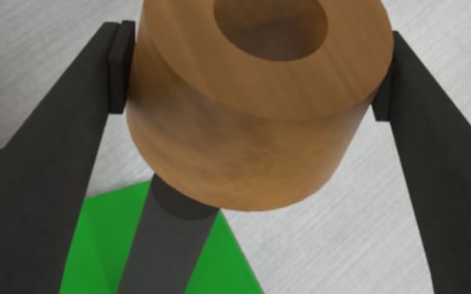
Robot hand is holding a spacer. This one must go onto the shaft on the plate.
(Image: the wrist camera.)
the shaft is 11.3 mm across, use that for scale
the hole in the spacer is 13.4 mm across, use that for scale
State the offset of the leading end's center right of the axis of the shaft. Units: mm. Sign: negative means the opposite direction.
3
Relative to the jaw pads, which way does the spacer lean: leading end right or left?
Left
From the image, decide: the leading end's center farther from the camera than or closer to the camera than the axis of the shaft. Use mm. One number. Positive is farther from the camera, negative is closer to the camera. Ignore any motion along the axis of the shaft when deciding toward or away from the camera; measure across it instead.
-3
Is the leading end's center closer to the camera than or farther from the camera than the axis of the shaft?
Closer
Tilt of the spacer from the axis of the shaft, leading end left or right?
Right
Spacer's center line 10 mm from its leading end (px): (253, 66)
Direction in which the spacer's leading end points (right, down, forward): [-0.21, 0.62, 0.75]
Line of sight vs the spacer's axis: 38°
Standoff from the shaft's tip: 24 mm
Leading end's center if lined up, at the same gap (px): (223, 91)
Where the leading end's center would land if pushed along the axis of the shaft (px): (199, 210)
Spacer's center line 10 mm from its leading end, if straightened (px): (257, 66)
